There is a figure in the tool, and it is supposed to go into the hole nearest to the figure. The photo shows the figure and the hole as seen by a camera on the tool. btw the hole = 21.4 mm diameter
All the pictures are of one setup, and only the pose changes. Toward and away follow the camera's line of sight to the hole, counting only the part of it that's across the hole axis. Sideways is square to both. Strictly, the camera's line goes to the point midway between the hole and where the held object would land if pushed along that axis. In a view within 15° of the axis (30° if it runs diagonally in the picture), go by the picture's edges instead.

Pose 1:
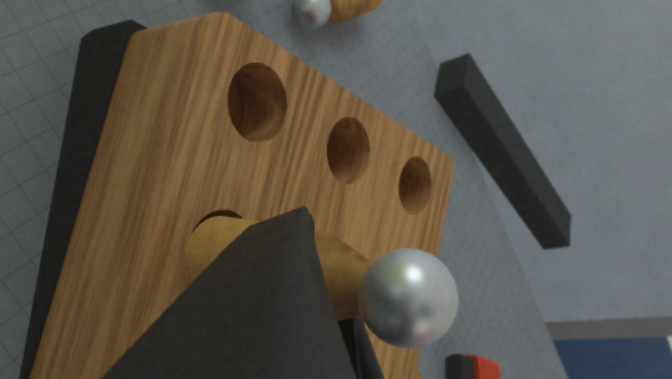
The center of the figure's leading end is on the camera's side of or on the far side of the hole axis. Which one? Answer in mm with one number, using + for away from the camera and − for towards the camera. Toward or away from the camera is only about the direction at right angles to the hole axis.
-1
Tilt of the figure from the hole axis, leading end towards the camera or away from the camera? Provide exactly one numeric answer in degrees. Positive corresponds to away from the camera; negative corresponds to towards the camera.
0
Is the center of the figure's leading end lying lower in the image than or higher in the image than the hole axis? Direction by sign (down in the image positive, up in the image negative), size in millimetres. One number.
2
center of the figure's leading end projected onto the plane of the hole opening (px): (216, 256)
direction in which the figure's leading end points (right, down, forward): [-0.72, -0.06, 0.69]

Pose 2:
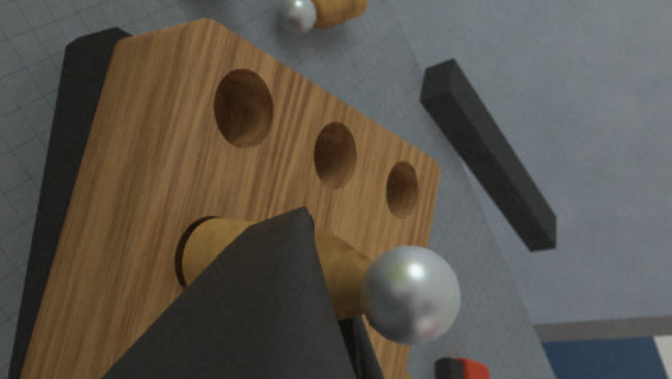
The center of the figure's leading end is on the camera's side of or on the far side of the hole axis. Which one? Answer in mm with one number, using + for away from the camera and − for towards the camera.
0
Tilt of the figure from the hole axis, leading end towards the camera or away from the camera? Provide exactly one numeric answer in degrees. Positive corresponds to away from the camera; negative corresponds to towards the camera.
0
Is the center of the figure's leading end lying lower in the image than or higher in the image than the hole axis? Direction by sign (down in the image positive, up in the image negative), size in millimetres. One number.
0
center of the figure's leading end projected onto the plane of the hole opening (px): (209, 257)
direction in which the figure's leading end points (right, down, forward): [-0.74, -0.04, 0.67]

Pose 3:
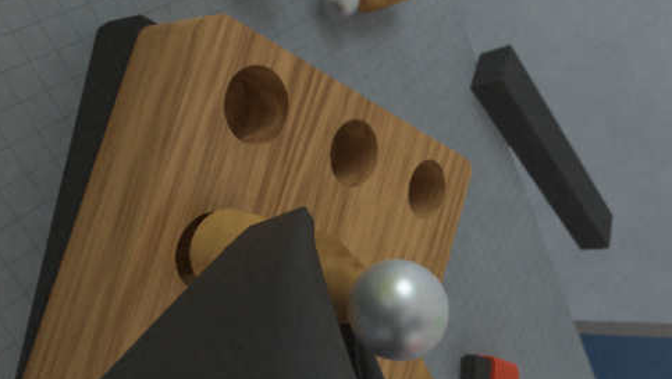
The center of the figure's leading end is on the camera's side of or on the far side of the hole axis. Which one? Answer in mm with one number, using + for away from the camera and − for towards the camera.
1
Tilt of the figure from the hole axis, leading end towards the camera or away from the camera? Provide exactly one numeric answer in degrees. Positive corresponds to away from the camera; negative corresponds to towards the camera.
0
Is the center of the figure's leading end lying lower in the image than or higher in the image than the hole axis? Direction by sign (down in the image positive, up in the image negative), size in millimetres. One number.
-2
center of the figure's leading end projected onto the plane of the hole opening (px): (217, 245)
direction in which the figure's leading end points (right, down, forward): [-0.66, -0.12, 0.74]

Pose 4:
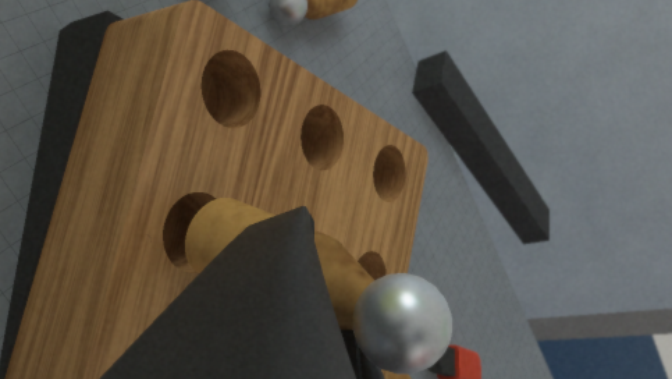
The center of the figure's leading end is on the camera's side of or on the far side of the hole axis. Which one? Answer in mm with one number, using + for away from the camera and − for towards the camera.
0
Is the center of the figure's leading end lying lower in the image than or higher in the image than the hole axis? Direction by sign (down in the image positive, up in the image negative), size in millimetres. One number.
0
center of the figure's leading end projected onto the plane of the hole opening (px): (197, 233)
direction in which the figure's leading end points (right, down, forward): [-0.70, -0.23, 0.68]

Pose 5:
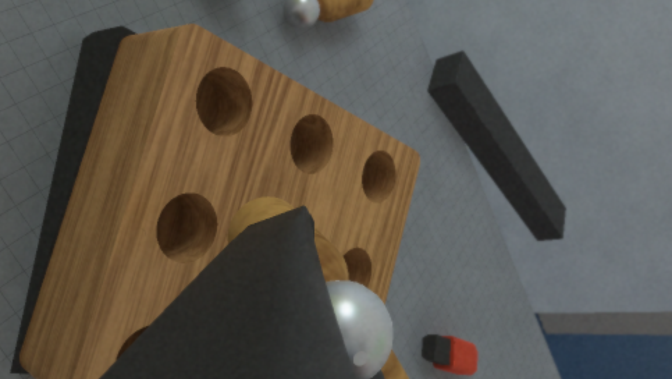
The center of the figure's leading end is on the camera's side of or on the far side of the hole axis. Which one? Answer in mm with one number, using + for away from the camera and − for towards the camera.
3
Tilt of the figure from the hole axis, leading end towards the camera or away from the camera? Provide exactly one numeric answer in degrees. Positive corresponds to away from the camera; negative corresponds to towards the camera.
23
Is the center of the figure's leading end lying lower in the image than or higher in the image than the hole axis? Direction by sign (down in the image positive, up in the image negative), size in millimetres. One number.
-4
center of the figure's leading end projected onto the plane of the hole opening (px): (200, 218)
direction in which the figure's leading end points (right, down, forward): [-0.30, -0.24, 0.92]

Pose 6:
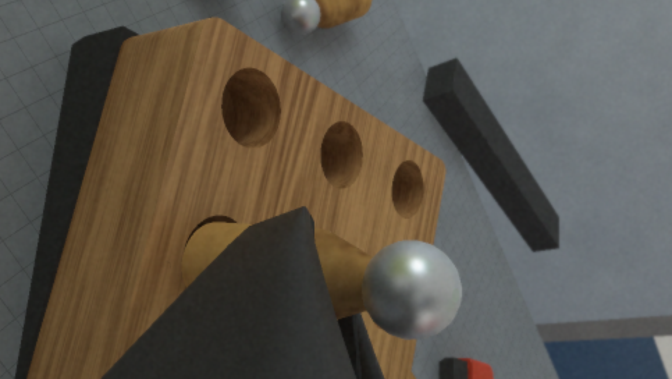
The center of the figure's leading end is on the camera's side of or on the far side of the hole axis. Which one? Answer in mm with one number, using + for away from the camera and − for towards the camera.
-1
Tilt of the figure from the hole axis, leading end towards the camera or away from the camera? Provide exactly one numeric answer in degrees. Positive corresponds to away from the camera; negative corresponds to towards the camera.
0
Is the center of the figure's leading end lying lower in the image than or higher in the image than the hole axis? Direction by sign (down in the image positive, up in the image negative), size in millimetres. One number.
2
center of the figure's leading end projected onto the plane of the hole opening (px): (212, 262)
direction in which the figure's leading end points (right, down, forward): [-0.75, 0.00, 0.66]

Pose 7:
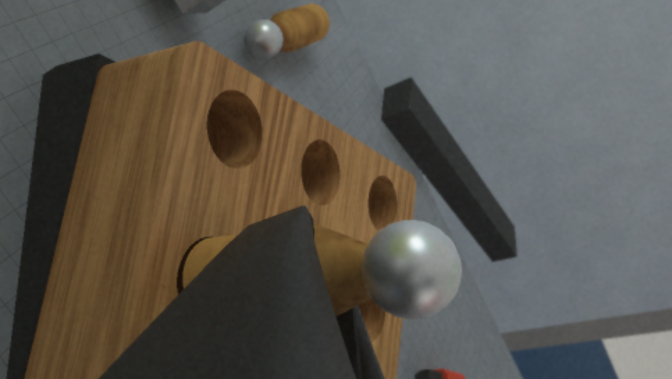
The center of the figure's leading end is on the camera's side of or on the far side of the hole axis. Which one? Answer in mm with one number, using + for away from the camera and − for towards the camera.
0
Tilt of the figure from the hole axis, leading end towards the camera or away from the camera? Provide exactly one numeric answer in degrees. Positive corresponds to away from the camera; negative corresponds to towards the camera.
5
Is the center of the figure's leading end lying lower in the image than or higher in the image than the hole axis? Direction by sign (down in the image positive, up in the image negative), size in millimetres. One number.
0
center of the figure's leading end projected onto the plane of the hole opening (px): (209, 277)
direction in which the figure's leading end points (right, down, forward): [-0.74, 0.13, 0.66]

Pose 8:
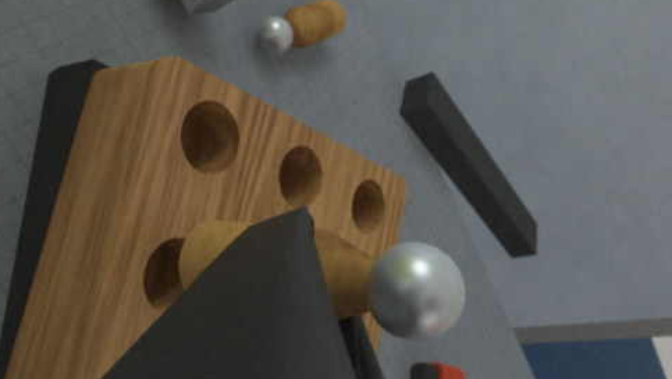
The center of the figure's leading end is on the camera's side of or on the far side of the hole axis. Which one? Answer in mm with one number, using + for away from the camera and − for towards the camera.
-5
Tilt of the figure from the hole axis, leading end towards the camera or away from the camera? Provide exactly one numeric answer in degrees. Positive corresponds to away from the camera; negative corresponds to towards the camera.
-3
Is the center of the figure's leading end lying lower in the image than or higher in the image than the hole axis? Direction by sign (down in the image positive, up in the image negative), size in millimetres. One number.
-6
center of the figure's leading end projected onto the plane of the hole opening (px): (166, 252)
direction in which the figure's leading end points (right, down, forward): [-0.77, -0.02, 0.63]
